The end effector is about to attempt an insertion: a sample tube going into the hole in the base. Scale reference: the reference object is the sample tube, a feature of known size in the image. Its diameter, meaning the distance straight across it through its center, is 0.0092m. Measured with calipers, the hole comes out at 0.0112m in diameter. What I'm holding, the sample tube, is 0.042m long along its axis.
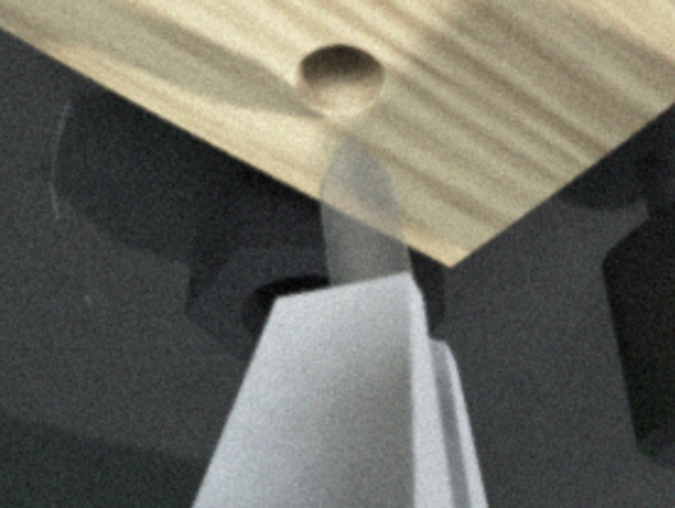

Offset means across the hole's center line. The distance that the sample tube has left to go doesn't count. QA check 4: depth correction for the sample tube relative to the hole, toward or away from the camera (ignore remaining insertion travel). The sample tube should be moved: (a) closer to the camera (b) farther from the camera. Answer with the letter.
a
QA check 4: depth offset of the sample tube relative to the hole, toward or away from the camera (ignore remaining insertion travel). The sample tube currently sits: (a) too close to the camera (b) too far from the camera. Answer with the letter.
b
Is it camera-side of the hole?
No.
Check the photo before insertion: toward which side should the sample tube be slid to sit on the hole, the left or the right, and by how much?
The left, 1.4 mm
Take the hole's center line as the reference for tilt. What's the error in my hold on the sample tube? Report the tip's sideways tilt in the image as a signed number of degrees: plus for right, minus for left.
-6.9°
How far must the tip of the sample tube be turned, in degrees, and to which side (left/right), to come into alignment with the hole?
6.9 degrees, right
